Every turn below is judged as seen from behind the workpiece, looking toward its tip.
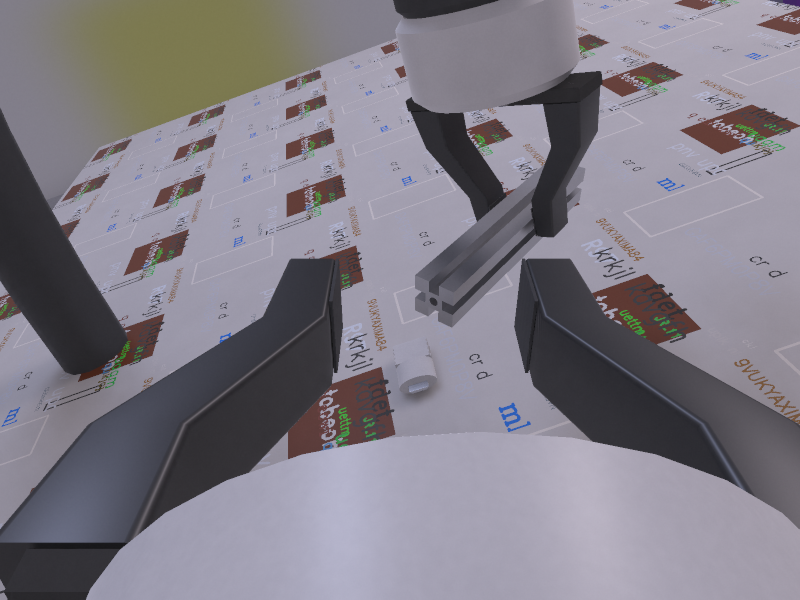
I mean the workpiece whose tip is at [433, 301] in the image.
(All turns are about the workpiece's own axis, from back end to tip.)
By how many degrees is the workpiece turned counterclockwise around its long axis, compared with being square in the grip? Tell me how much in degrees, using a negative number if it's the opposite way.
18
